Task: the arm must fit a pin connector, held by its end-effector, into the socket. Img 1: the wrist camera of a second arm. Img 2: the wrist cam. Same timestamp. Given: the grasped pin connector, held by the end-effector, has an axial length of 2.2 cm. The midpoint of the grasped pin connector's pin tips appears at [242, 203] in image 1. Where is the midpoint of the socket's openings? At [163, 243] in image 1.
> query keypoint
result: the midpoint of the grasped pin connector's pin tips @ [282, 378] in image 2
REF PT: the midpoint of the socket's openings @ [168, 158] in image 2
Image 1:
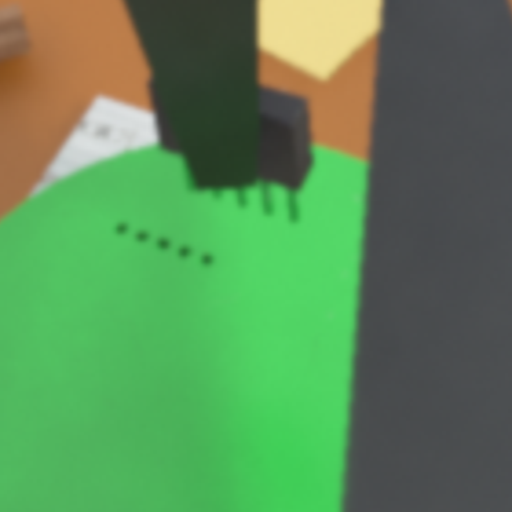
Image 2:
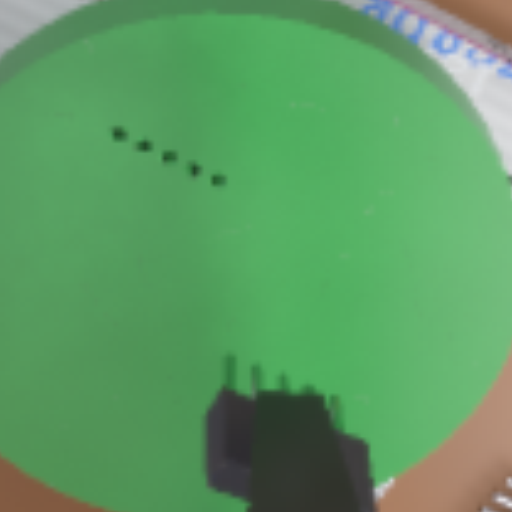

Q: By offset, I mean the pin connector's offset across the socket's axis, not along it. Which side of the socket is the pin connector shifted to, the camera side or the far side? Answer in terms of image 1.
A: The camera side, 16.0 mm.
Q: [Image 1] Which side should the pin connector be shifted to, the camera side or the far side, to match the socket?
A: The far side, 16.0 mm.
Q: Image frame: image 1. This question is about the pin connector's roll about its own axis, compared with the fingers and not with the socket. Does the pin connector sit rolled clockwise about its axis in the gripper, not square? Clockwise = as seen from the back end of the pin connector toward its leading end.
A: Yes
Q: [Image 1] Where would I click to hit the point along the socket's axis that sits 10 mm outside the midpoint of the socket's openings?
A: [153, 202]
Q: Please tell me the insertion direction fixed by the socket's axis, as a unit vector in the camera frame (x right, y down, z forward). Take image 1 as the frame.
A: [0.01, 0.73, 0.69]
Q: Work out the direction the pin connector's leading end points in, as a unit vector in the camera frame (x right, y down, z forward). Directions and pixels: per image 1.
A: [0.01, 0.73, 0.69]
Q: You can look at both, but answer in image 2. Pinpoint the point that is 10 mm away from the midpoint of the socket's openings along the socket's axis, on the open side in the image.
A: [167, 198]
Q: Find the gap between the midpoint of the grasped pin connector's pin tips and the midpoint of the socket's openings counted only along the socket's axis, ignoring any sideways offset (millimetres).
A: 27.4
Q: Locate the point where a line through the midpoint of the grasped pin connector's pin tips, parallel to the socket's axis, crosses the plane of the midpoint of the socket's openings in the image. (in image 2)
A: [272, 253]
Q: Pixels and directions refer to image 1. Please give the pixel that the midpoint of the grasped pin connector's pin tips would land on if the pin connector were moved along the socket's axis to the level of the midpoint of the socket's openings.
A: [260, 320]
